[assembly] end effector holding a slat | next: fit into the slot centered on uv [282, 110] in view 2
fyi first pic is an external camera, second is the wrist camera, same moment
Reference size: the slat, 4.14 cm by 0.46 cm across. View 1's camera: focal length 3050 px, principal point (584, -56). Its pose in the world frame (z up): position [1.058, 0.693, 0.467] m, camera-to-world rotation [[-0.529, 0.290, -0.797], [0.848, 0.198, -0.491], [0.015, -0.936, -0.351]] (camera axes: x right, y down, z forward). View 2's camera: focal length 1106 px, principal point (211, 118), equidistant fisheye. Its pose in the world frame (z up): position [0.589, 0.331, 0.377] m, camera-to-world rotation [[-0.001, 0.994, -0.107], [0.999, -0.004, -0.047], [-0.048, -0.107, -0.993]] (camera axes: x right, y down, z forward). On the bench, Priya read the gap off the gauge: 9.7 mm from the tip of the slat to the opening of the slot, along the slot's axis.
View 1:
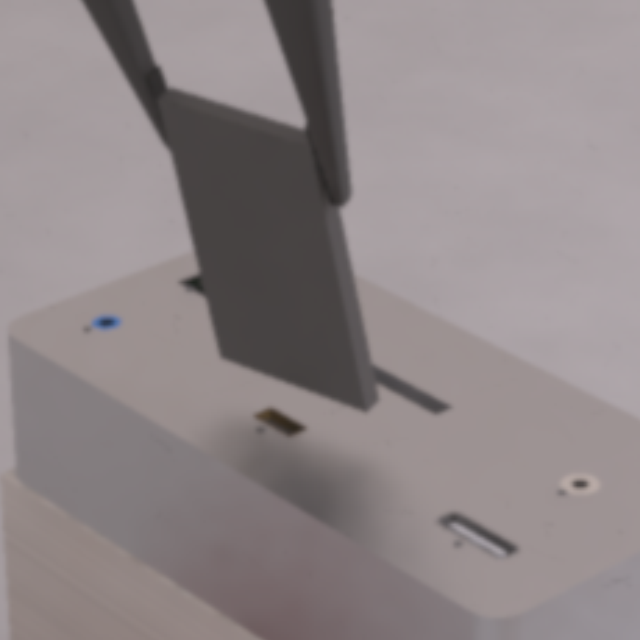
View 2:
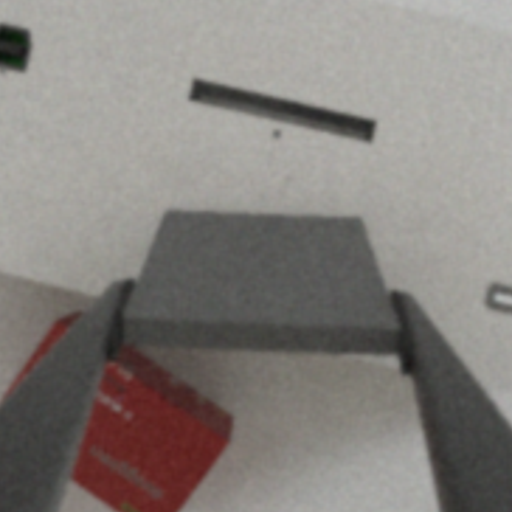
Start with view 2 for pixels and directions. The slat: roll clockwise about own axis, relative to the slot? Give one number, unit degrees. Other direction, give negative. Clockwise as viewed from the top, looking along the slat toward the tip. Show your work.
Across its tip, its midline runs from (165, 219) to (361, 227)
Matched to the slot, that would run from (167, 201) to (358, 245)
So it's rolled about 11° counterclockwise
Answer: -11

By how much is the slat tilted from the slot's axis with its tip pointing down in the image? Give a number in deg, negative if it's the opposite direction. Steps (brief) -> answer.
Tip at (263, 224)
50 mm back along its center line: (261, 294)
If it were straight, that would be at (263, 220)
The difference has a component of 74.1 px down in the image
At about 5.98 px/mm, that's 74.1 / 5.98 = 12.4 mm
Its top leans asin(12.4 / 50) = 14° that way, so its tip points up in the image
Answer: -14

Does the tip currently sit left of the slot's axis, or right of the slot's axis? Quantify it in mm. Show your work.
Tip at (263, 224), slot at (282, 110)
Gap along the axis ≈ 9.7 mm
Pushed straight in, it lands at (263, 224)
Its miss has a component of 19.7 px left
Scale that way ≈ 4.53 px/mm
Offset = 19.7 / 4.53 = 4.3 mm
Answer: 4.3 mm left

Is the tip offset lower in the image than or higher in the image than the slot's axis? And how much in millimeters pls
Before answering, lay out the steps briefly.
Tip at (263, 224), slot at (282, 110)
Gap along the axis ≈ 9.7 mm
Pushed straight in, it lands at (263, 224)
Its miss has a component of 114.1 px down in the image
Scale that way ≈ 4.52 px/mm
Offset = 114.1 / 4.52 = 25.2 mm
Answer: 25.2 mm lower
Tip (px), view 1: (298, 379)
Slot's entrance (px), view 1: (382, 377)
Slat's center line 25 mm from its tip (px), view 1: (279, 291)
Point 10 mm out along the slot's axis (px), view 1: (382, 338)
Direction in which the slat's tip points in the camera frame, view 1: [0.12, 0.84, 0.53]
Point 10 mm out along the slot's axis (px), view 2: (283, 105)
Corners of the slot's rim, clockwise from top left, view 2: (193, 77), (377, 120), (372, 143), (187, 100)
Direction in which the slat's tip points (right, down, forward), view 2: [0.05, -0.14, 0.99]
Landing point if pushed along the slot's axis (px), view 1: (299, 418)

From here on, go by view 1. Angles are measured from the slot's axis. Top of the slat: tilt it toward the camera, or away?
Away

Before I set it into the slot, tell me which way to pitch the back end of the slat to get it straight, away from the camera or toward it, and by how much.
Away from the camera by 11°

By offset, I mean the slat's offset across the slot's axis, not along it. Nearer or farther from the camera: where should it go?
farther

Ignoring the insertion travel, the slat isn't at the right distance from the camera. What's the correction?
Move it farther from the camera.
